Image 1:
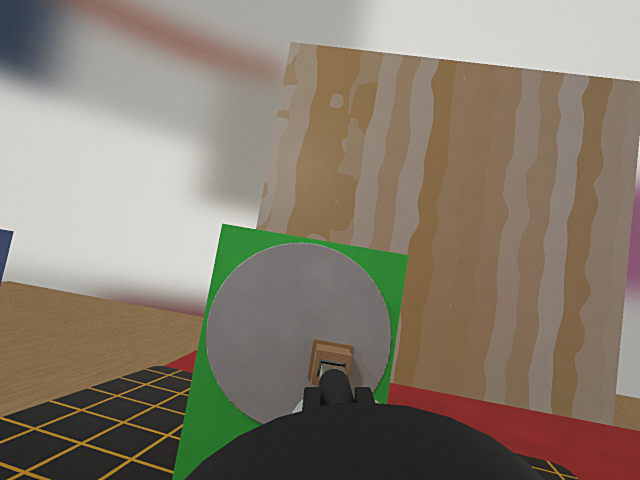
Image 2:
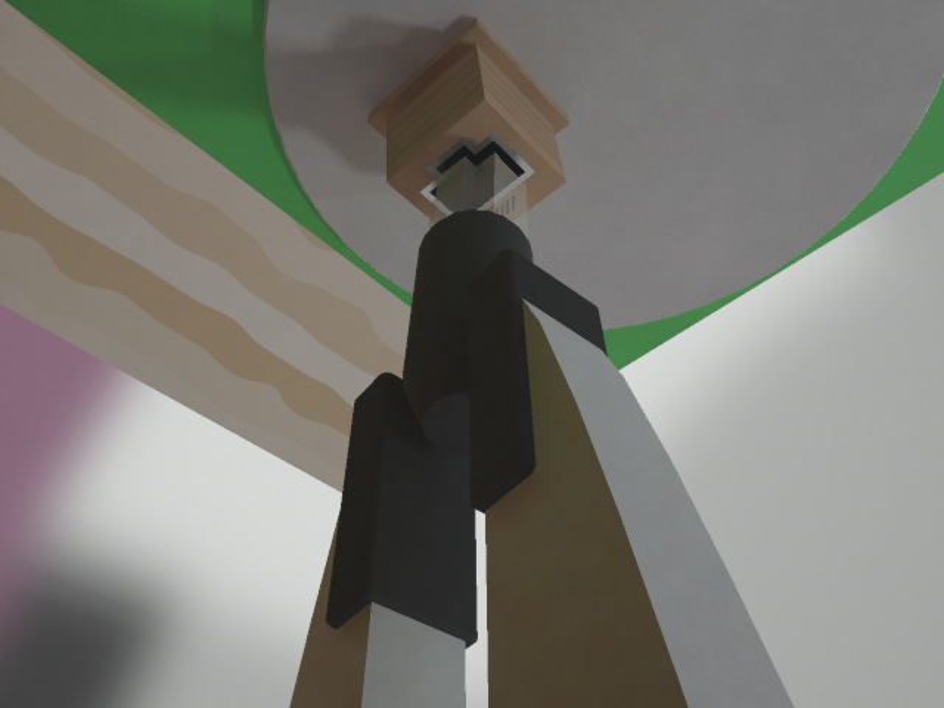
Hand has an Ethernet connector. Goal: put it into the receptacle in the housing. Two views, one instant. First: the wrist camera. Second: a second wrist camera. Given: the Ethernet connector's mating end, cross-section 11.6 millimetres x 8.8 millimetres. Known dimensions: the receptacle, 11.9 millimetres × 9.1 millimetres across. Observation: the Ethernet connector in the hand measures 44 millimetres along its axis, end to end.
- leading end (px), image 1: (331, 371)
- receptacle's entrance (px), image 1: (331, 369)
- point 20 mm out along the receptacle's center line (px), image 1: (333, 381)
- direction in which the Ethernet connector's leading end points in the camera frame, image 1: [-0.03, -0.02, 1.00]
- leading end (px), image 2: (478, 192)
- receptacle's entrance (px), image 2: (477, 181)
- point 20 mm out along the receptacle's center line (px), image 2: (489, 272)
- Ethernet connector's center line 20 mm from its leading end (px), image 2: (474, 279)
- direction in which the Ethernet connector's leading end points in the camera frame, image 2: [0.03, -0.66, 0.75]
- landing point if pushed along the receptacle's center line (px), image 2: (477, 181)
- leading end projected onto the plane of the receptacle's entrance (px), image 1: (331, 369)

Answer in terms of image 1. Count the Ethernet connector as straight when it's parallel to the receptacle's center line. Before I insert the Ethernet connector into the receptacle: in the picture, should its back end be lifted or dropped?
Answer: Lifted

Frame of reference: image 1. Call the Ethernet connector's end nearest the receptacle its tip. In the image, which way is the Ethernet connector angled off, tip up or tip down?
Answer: Tip up

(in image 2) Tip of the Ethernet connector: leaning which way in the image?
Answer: Right

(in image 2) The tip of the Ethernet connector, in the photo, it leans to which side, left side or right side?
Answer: right

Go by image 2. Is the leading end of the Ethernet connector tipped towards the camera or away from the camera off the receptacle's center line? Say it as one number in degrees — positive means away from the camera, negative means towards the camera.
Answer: 4

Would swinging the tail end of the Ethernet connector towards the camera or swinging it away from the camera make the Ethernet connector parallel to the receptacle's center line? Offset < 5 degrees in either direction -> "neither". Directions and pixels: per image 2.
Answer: neither
